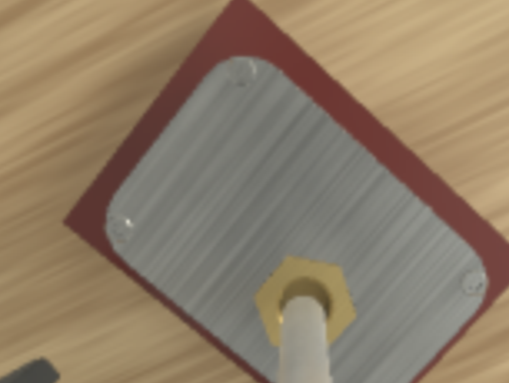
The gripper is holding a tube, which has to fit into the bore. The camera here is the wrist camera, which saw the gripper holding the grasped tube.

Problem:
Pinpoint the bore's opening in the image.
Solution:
(305, 306)
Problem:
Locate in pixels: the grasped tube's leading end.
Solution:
(303, 316)
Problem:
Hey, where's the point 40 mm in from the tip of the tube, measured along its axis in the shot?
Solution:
(304, 364)
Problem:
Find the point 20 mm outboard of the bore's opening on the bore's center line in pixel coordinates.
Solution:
(305, 325)
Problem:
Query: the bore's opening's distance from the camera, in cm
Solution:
25.5 cm
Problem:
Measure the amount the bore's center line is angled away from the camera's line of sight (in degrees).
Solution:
12.5°
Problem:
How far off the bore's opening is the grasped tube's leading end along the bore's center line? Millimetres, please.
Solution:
Hard to tell when looking along the axis: probably 0 to 24 mm. A side view would help.
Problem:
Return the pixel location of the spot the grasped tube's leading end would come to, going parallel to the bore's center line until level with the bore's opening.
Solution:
(303, 301)
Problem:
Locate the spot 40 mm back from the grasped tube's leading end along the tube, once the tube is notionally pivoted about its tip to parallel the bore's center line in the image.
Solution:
(304, 364)
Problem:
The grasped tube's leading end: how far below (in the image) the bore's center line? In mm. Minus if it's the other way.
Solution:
-1.1
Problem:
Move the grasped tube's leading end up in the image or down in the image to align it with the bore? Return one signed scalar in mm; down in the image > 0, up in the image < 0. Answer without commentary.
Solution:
1.1
